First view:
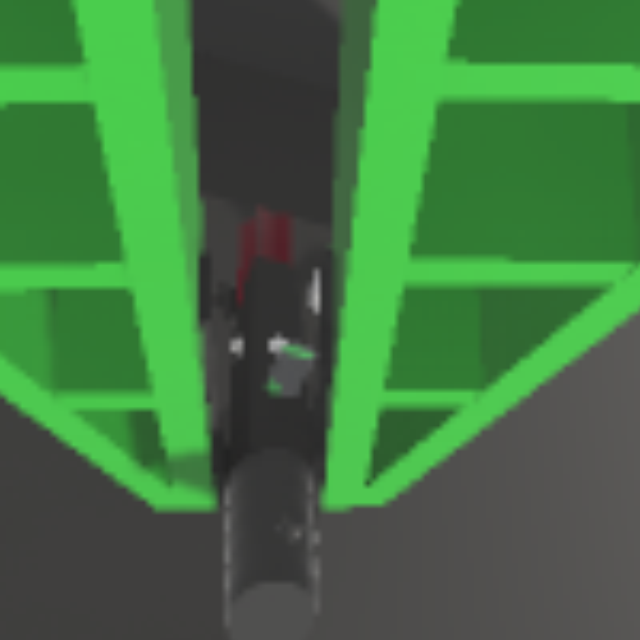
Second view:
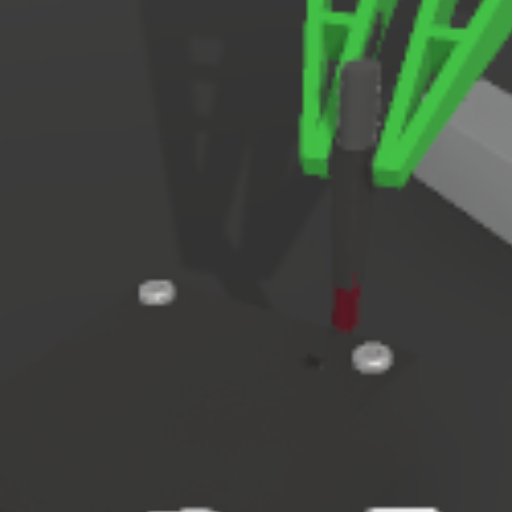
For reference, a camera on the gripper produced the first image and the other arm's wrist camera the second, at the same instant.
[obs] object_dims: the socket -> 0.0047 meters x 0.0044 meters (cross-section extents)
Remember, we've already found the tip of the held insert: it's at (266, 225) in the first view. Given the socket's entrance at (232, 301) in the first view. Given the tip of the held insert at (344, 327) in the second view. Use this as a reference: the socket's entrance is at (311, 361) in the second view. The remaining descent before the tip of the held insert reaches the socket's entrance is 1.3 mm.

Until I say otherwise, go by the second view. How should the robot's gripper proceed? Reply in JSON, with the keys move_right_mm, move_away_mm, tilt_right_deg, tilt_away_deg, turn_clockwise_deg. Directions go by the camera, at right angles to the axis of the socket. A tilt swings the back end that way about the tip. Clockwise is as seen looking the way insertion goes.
{"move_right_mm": -5.7, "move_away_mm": -7.9, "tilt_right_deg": -5, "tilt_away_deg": -3, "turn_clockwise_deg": -4}
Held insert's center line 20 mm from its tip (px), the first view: (267, 375)
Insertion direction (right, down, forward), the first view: [0.04, -0.78, 0.63]
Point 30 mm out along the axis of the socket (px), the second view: (301, 196)
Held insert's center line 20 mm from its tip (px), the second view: (351, 217)
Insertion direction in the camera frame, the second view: [0.02, 0.81, 0.58]
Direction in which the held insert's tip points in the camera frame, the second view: [-0.07, 0.85, 0.52]
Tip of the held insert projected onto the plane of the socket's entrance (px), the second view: (345, 334)
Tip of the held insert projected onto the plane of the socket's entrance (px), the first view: (267, 215)
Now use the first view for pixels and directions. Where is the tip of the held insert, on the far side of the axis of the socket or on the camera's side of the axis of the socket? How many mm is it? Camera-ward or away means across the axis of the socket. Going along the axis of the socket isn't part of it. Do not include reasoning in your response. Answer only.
Camera's side, 9.5 mm
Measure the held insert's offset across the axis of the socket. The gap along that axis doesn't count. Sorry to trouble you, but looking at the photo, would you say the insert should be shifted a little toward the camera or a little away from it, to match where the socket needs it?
away
